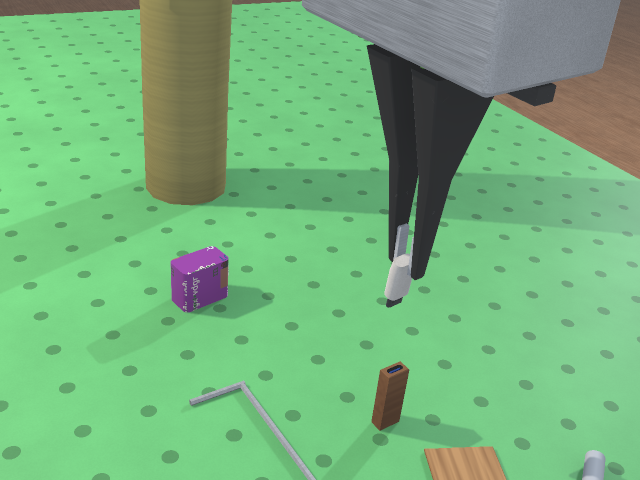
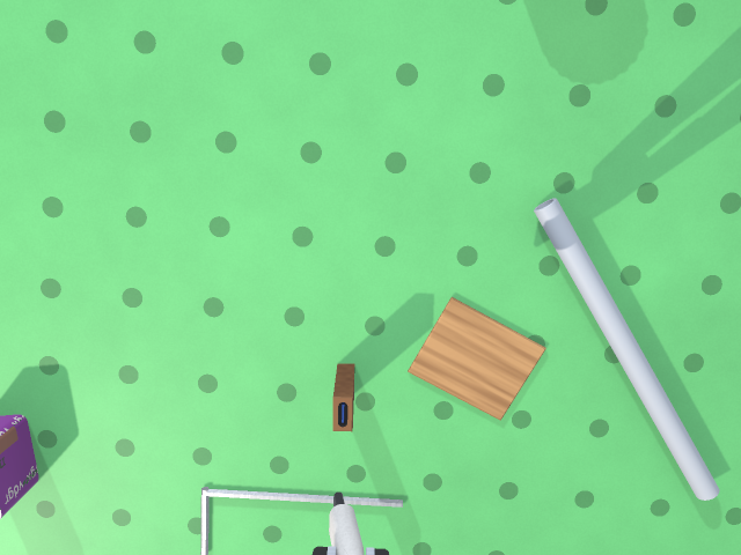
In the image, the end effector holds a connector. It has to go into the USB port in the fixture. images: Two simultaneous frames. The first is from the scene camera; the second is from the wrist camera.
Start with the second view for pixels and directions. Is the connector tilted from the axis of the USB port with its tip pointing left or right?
left
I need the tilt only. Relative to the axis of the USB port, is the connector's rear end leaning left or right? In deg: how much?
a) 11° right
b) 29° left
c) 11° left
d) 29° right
a
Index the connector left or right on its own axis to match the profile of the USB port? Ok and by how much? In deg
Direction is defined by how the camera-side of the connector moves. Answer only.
1° left
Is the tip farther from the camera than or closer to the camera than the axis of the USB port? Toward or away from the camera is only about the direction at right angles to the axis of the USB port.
farther
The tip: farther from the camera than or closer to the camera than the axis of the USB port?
farther
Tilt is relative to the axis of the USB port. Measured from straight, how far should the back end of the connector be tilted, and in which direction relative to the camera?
6°, toward the camera
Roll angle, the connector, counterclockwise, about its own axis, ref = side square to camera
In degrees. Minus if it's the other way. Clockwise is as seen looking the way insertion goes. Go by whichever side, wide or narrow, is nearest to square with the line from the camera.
-12
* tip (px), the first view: [393, 303]
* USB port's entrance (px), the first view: [394, 369]
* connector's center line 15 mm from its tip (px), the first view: [399, 280]
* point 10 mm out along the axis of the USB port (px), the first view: [397, 353]
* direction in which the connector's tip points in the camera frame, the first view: [-0.09, 0.72, 0.69]
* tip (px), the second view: [337, 503]
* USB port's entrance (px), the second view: [342, 414]
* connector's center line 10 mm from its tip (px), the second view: [343, 528]
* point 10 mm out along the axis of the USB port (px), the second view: [341, 427]
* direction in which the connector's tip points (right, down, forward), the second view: [-0.17, -0.30, 0.94]
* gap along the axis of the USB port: 42.0 mm
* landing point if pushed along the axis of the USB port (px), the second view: [342, 437]
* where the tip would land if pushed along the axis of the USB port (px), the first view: [381, 375]
